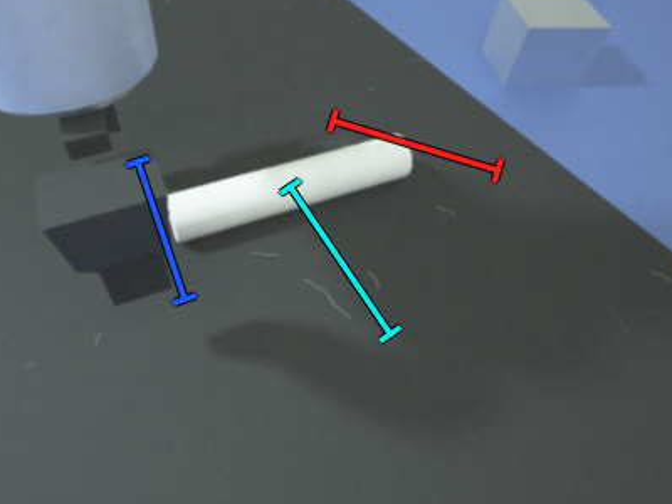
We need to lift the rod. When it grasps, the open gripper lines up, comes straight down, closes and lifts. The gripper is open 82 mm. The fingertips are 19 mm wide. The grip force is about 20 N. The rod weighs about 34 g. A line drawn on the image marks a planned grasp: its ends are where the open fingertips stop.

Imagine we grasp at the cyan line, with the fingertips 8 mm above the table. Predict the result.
A finger hits the rod on the way in.
